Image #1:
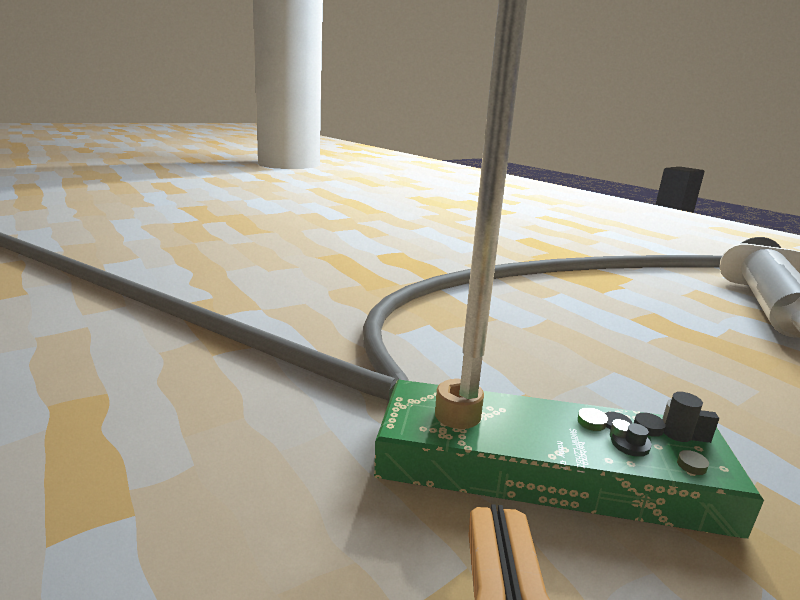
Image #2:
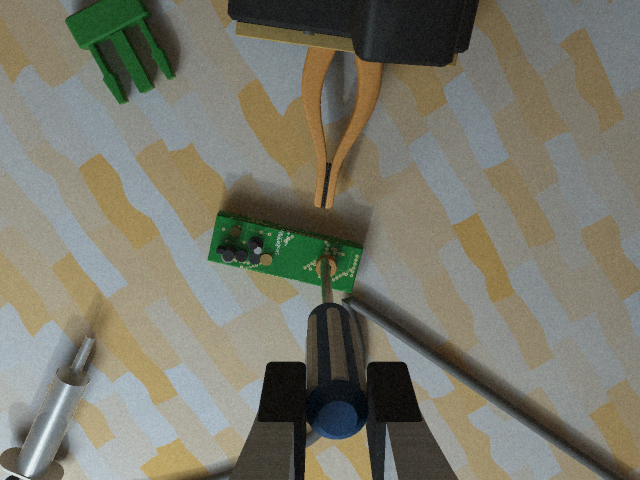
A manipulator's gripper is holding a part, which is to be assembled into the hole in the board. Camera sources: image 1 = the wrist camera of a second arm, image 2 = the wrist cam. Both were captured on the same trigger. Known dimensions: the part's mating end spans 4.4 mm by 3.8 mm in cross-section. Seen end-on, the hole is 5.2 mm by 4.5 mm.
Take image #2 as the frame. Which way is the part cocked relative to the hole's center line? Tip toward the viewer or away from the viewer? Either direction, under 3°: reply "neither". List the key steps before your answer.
If it were straight, the part would be seen about 16° from end-on
It's seen about 16° from end-on
Its back end leans 16 - 16 = 0°
Final answer: neither
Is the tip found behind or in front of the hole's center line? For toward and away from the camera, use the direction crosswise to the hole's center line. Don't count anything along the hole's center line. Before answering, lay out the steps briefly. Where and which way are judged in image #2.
Image #2: tip at (324, 262), hole at (326, 268)
Image #1: tip at (468, 394), hole at (460, 390)
Let g be the gap along the axis, d the offset away from image #2's camera, and s the offset to the right in image #2
s ≈ -0.8 mm
In image #2 it looks -3.0 mm out along the axis: 0.29 g + 0.96 d = -3.0
In image #1 it looks -0.7 mm out along the axis: 0.85 g + 0.5 d - 0.17 s = -0.7
Solving: g = 1.0 mm, d = -3.4 mm
Final answer: In front
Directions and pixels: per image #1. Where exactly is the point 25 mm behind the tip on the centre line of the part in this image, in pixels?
(481, 283)
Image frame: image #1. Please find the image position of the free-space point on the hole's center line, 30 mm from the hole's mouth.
(474, 258)
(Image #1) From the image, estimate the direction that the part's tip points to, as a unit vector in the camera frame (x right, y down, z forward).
[-0.04, 0.92, 0.38]
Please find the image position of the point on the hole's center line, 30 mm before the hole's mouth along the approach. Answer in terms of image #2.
(328, 288)
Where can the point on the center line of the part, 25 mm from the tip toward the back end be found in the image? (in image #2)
(325, 277)
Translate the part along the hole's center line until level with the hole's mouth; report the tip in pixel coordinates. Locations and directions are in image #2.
(324, 261)
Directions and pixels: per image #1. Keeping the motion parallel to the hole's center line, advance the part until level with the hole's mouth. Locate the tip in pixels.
(468, 398)
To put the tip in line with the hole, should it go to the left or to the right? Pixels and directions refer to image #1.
Left
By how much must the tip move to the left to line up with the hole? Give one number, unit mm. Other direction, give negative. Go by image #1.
1.8
